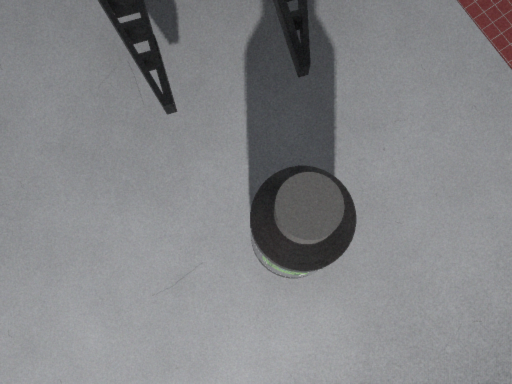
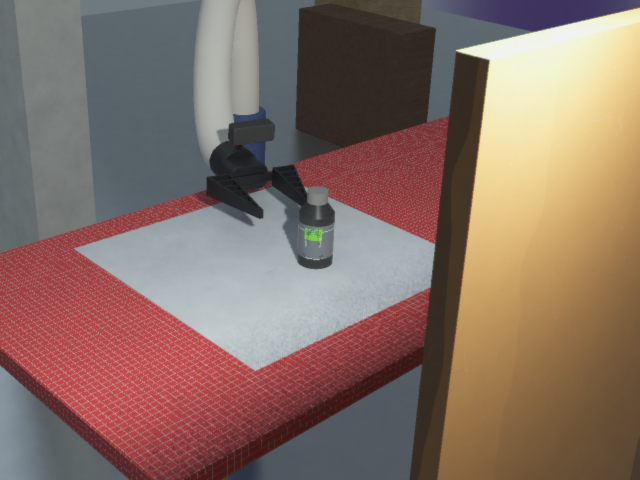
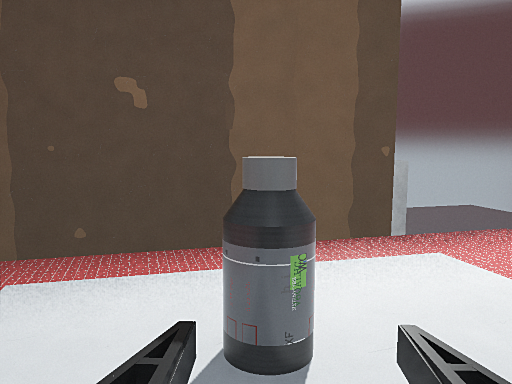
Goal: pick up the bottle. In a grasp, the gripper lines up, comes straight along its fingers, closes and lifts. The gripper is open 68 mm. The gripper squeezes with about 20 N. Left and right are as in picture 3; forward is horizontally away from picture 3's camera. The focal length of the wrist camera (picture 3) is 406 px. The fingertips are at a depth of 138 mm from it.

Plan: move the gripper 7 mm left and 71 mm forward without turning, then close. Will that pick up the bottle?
Yes.
